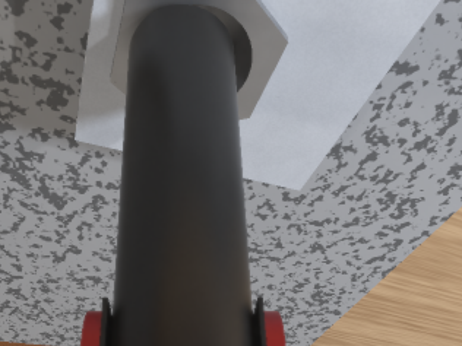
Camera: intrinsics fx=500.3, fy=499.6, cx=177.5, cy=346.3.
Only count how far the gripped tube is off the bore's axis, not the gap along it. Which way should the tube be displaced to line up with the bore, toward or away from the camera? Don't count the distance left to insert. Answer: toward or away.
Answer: away

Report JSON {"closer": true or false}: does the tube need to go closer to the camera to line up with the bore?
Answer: {"closer": false}

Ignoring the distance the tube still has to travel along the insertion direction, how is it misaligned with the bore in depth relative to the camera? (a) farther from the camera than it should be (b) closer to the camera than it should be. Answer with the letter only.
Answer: b

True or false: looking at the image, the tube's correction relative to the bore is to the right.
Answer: True

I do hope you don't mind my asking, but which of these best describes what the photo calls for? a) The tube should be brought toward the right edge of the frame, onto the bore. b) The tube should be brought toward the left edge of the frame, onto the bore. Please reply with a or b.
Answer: a
